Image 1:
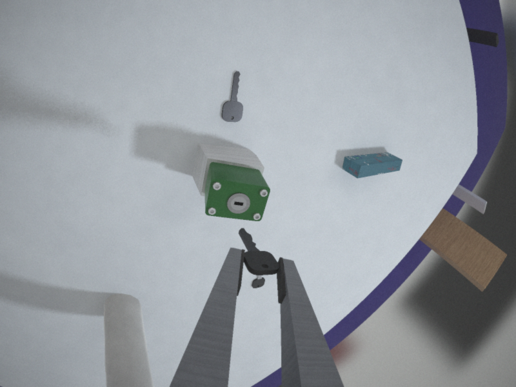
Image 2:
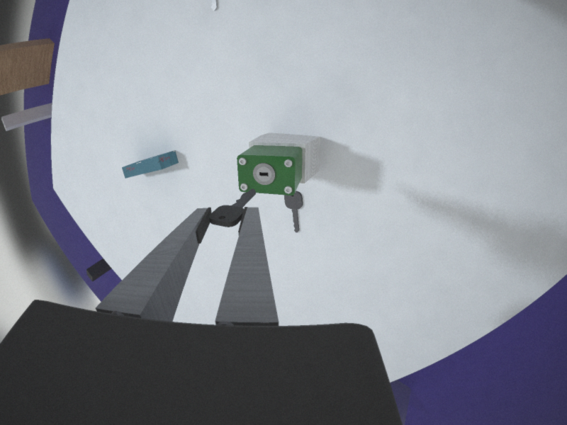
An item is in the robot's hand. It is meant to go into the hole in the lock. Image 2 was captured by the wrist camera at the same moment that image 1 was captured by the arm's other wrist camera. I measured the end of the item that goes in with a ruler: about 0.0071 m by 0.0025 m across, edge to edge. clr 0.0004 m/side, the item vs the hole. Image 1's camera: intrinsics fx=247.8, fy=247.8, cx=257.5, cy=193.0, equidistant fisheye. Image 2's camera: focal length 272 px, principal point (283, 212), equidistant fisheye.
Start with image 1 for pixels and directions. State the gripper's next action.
Tilt the item's tail end 9° left, pivoting on its leading end. Shift the item 2.5 mm right and 1.1 mm to the far side. Then guide it straight in.
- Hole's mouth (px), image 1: (238, 203)
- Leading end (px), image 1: (242, 229)
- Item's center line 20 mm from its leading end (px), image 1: (251, 245)
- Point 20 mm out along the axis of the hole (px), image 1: (242, 216)
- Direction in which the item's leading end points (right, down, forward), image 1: [-0.34, -0.40, 0.85]
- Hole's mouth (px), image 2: (263, 174)
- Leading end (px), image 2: (253, 190)
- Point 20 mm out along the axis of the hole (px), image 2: (256, 181)
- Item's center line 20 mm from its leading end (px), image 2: (240, 202)
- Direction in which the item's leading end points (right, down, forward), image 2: [0.33, -0.47, 0.81]
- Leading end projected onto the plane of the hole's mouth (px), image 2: (267, 174)
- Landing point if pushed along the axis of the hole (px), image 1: (235, 203)
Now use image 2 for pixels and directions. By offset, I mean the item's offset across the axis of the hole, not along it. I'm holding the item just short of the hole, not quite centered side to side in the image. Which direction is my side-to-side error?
Rightward.
